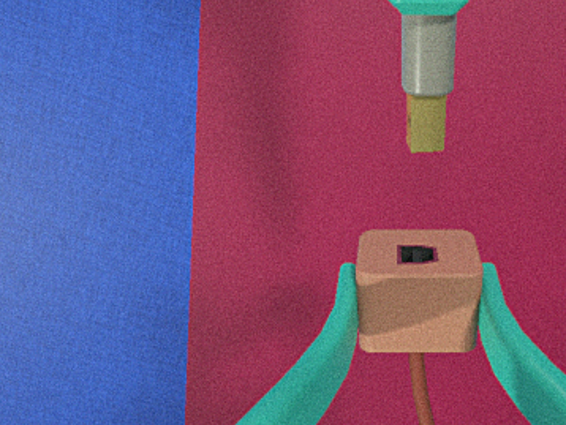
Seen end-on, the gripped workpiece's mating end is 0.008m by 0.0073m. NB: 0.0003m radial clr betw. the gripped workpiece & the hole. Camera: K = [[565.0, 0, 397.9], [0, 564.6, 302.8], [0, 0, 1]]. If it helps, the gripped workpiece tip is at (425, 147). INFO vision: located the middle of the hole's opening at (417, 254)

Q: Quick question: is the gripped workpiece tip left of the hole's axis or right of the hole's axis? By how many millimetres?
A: 1.3 mm right
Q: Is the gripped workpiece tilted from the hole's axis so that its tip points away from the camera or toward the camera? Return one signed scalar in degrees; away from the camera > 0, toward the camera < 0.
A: 0.0
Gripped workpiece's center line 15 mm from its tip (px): (427, 74)
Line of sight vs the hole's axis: 62.9°
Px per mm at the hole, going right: 4.1
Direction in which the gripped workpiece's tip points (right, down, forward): [0.00, 0.85, 0.53]
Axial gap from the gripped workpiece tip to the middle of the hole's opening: 26.1 mm
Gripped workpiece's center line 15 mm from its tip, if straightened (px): (427, 74)
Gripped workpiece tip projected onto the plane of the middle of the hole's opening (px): (422, 254)
